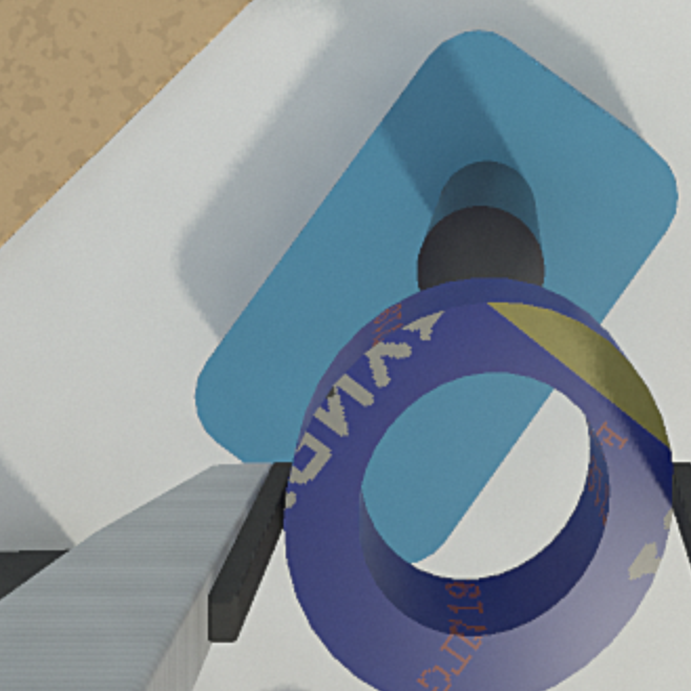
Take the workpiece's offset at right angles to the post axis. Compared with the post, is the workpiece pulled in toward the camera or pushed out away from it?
Pushed out
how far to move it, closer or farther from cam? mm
closer, 12.1 mm
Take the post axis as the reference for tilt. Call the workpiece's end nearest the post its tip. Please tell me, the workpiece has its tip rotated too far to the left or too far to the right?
Too far to the left.
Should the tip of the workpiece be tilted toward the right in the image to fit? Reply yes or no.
yes
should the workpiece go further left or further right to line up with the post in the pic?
further left
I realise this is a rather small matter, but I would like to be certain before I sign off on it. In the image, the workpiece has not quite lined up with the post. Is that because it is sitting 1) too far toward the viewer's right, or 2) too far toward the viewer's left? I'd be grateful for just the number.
1
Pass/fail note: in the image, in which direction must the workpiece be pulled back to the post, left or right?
Left
